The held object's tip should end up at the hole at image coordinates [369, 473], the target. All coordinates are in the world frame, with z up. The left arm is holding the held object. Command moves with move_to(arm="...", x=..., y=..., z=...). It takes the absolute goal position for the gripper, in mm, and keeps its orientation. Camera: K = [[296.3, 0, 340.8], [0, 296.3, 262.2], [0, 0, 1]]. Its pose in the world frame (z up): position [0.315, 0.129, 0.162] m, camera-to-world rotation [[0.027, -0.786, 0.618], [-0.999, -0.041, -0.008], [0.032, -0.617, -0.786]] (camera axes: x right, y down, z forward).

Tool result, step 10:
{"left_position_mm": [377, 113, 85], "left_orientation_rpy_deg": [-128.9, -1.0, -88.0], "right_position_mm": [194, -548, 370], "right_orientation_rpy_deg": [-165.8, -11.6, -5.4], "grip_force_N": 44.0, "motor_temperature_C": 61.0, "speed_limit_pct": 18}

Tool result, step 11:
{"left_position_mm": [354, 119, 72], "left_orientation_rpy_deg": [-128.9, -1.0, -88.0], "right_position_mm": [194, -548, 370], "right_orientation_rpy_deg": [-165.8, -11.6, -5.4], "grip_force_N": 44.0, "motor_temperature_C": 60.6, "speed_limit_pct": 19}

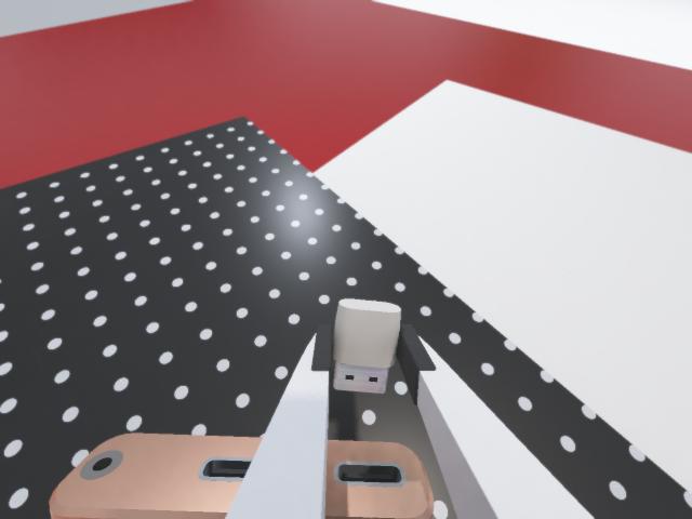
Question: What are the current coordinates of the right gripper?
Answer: [194, -548, 370]

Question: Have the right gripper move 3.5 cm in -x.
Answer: move_to(arm="right", x=159, y=-548, z=370)

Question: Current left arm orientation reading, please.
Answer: [-128.9, -1.0, -88.0]
